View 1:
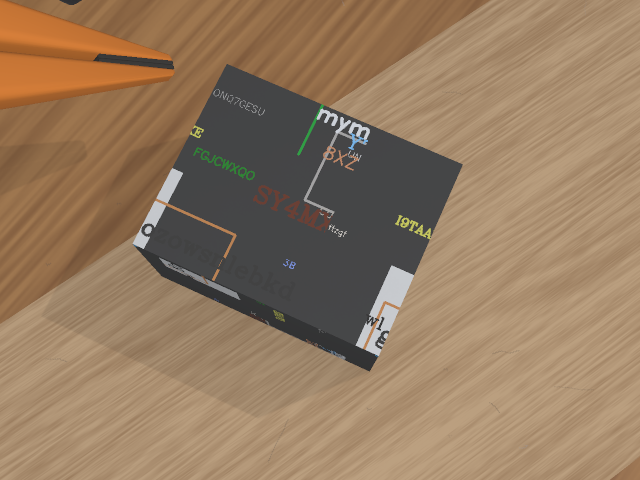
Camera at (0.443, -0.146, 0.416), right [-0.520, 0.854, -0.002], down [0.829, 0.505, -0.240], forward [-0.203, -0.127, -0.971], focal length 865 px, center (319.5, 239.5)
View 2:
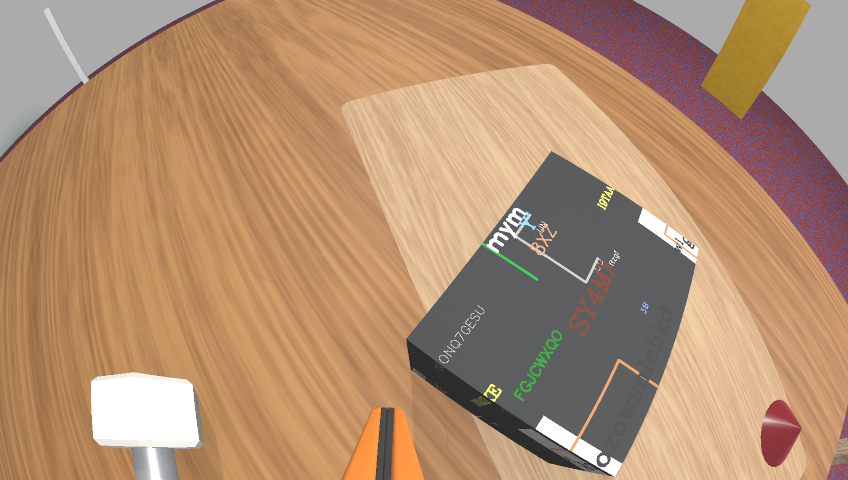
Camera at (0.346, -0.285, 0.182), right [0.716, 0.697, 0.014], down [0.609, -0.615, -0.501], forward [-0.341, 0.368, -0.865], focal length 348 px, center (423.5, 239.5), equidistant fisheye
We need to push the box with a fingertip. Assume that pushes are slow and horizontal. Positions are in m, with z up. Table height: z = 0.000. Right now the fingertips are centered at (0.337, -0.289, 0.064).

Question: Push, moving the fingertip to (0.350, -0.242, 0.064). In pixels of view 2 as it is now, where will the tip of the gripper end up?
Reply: (510, 339)

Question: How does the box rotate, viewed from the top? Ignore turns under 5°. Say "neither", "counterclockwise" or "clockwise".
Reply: neither

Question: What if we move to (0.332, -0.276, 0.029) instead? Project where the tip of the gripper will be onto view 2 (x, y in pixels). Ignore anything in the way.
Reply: (409, 385)

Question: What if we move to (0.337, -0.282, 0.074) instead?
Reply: (403, 394)
